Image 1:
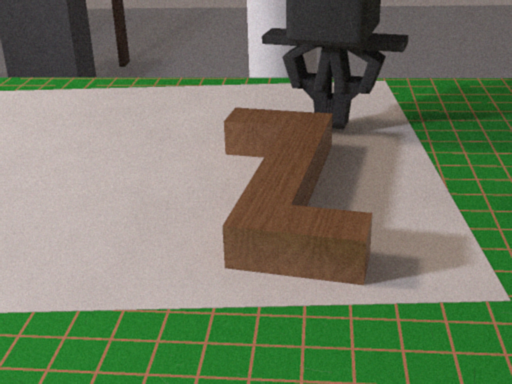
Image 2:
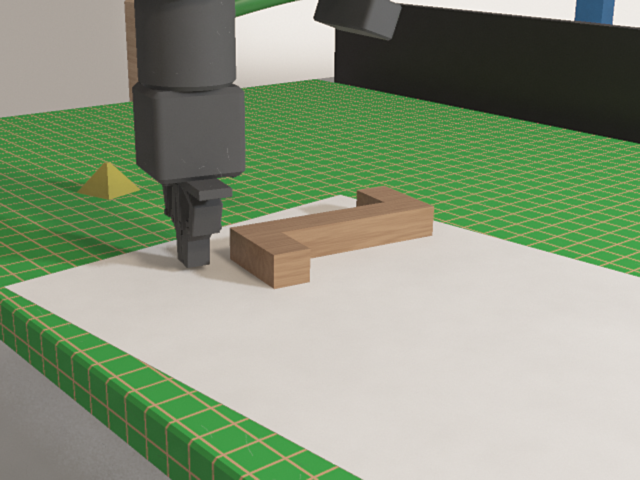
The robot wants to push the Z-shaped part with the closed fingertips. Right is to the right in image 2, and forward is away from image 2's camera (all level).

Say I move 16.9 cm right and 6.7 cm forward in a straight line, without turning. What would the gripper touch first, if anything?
The Z-shaped part
